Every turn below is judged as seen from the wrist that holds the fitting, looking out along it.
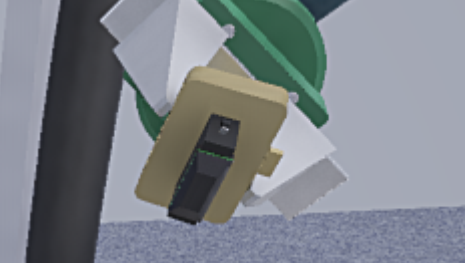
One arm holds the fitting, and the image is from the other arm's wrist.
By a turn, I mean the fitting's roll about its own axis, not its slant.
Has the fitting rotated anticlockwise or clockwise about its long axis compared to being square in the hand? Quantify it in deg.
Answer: clockwise, 27 degrees
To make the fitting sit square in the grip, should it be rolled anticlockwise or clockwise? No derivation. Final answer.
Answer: anticlockwise
